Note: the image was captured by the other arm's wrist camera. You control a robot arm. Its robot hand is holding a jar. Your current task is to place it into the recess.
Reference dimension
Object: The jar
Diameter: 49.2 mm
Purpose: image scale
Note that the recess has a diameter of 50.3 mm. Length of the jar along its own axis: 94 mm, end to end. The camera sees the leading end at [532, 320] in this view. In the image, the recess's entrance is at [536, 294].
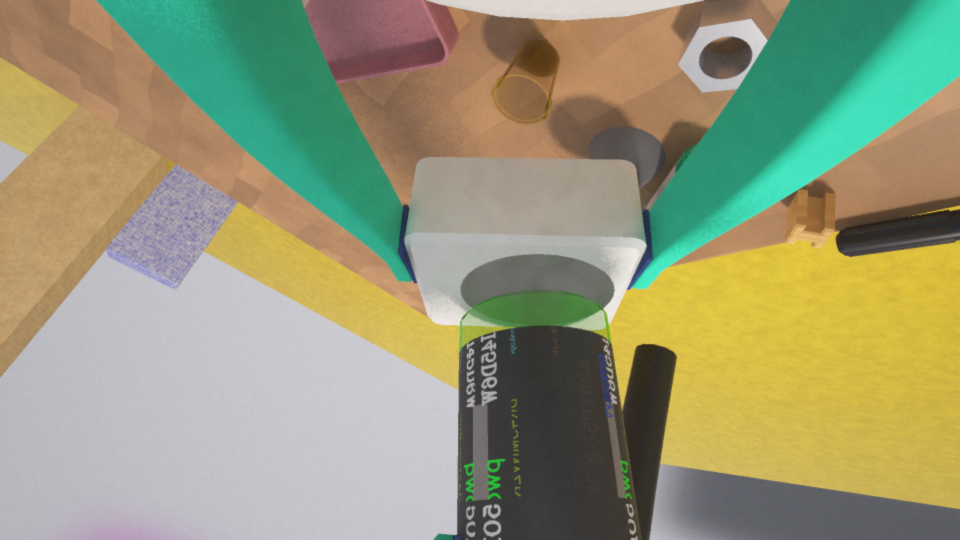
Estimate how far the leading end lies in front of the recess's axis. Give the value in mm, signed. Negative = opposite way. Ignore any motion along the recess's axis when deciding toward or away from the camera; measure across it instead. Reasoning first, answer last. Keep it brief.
Leading end at [532, 320], recess at [536, 294]
Gap along the axis ≈ 6.2 mm
Pushed straight in, it lands at [532, 303]
Its miss has a component of 9.4 px away from the viewer
Scale that way ≈ 1.34 px/mm
Offset = 9.4 / 1.34 = 7.0 mm
Answer: -7.0
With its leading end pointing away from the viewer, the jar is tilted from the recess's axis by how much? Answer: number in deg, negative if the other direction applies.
-1
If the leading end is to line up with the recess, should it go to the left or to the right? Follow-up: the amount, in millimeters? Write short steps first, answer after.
Leading end at [532, 320], recess at [536, 294]
Gap along the axis ≈ 6.2 mm
Pushed straight in, it lands at [532, 303]
Its miss has a component of 3.8 px to the left
Scale that way ≈ 2.99 px/mm
Offset = 3.8 / 2.99 = 1.3 mm
Answer: Right, 1.3 mm
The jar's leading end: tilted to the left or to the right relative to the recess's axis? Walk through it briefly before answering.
Leading end at [532, 320]
50 mm back along its center line: [543, 481]
If it were straight, that would be at [531, 480]
The difference has a component of 11.5 px to the right
At about 3.52 px/mm, that's 11.5 / 3.52 = 3.3 mm
Its tail end leans asin(3.3 / 50) = 4° that way, so its leading end points to the left
Answer: Left
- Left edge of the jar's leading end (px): [465, 323]
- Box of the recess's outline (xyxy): [460, 254, 614, 325]
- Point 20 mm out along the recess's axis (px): [536, 351]
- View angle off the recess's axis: 63°
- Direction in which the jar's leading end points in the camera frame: [-0.01, -0.87, 0.49]
